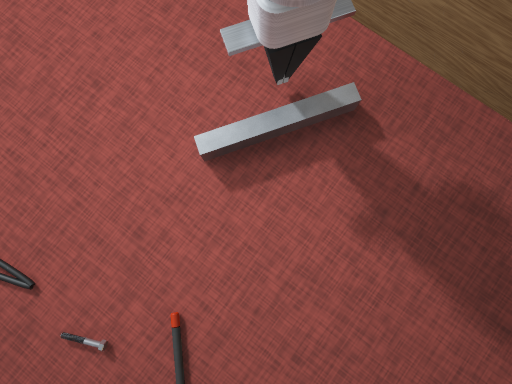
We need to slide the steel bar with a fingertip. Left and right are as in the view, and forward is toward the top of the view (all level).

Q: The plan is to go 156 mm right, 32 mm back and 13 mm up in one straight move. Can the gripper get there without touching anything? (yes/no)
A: no
